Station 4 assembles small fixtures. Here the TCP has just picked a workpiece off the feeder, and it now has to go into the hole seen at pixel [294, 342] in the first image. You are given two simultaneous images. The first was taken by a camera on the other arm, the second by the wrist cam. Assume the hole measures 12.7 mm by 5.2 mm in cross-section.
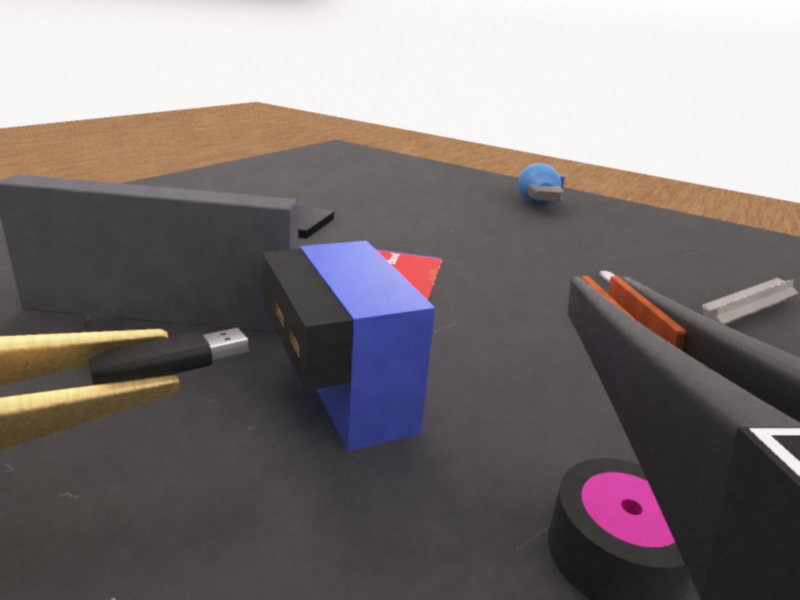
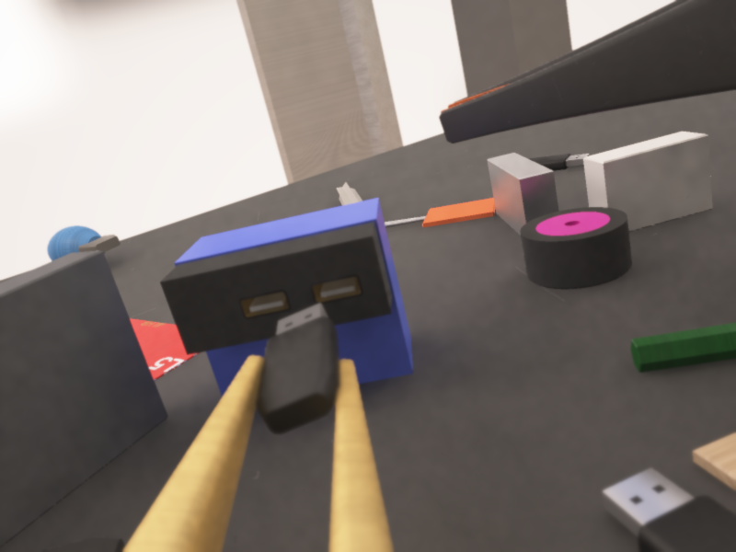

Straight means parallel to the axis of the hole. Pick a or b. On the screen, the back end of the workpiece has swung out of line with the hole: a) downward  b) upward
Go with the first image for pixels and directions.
a
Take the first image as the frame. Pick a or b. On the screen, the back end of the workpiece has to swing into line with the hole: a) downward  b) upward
b
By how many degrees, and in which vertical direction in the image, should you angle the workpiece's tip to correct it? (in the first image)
4° down
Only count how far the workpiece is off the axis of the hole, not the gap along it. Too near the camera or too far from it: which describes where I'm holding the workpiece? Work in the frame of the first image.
Too far from it.
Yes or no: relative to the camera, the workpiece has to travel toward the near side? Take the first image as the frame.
Yes
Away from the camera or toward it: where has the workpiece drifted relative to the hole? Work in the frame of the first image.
Away from it
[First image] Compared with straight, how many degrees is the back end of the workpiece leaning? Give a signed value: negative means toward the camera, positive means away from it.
-5°
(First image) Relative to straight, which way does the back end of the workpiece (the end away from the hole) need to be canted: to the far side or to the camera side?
Far side
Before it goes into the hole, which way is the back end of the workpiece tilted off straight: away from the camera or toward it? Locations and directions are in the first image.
The back end is tilted 5° toward the camera.
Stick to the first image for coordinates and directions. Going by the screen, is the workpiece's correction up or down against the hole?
The correction is down on the screen.
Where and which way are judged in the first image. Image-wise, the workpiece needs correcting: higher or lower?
Lower
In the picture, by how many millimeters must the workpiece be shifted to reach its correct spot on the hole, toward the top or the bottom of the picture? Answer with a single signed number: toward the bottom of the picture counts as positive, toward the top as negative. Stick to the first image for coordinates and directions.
+3 mm
